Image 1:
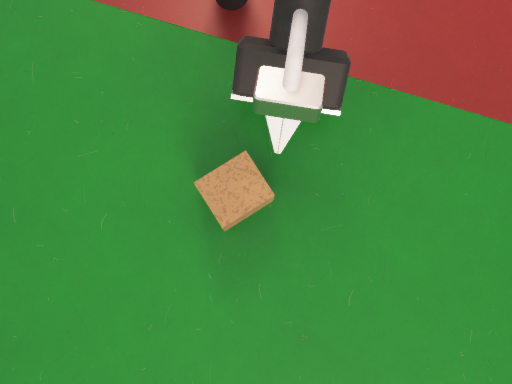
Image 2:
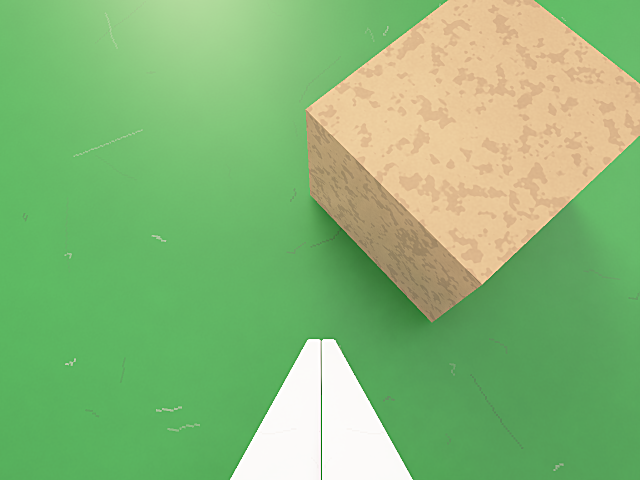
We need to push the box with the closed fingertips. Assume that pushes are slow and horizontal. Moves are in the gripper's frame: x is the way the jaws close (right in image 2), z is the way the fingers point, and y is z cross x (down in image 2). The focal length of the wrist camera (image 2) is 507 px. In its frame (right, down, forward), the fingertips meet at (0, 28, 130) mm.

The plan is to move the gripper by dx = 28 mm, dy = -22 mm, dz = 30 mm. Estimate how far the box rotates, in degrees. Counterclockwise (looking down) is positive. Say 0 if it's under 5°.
0

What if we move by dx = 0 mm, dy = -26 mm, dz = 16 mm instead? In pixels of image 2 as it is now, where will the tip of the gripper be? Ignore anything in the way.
(321, 232)

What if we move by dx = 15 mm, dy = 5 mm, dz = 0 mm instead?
(379, 364)

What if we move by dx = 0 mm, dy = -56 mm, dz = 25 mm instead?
(321, 104)

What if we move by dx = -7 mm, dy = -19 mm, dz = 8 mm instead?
(294, 274)

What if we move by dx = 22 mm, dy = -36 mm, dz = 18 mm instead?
(409, 192)

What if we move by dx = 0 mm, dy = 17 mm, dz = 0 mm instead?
(321, 393)
